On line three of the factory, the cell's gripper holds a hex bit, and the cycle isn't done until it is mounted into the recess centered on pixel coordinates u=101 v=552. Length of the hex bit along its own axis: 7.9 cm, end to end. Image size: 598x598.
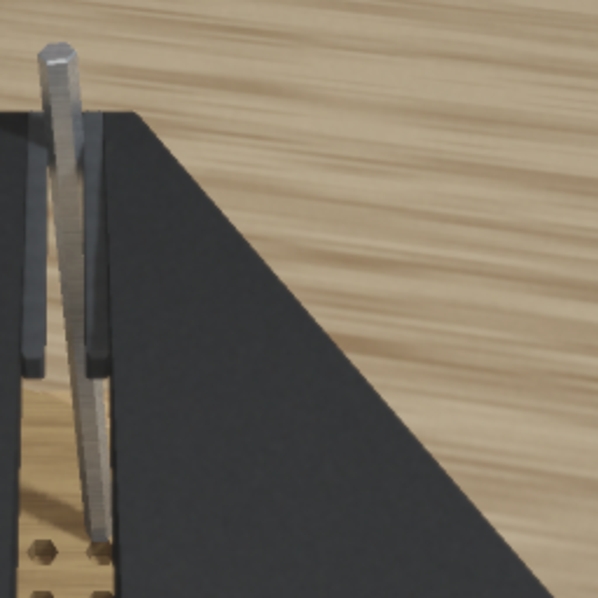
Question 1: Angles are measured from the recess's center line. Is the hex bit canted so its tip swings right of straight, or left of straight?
Right

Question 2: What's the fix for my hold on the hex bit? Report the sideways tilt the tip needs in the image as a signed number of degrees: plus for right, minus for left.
-4°

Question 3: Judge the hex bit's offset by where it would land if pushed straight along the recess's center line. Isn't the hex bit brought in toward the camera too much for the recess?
No

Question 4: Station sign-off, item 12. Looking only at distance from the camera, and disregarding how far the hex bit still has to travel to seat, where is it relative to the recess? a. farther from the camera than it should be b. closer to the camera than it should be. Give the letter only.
a

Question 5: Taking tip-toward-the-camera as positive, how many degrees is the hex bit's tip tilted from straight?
6 degrees

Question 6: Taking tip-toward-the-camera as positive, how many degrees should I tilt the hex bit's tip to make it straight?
-6 degrees

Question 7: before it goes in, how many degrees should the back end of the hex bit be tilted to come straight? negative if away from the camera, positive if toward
+6°
